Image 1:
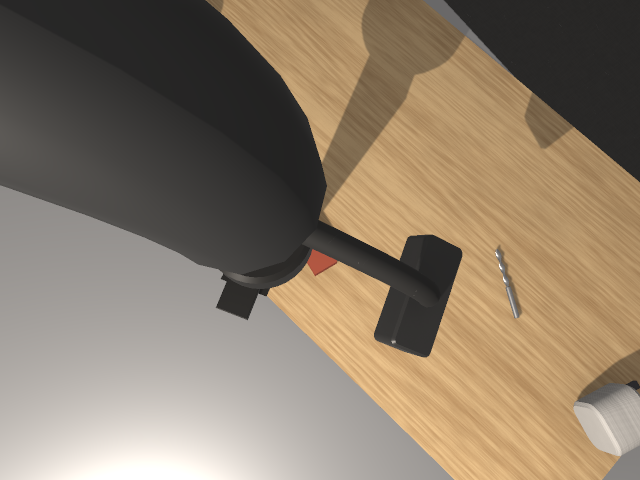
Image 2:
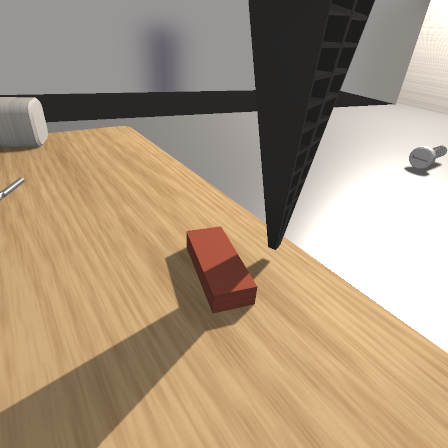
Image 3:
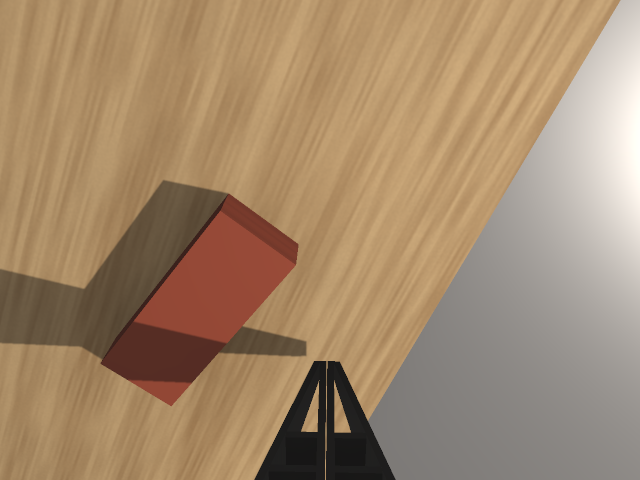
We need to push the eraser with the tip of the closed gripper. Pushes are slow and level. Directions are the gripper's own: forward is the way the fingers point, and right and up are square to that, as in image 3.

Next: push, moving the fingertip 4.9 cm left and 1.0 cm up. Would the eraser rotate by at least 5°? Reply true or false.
true
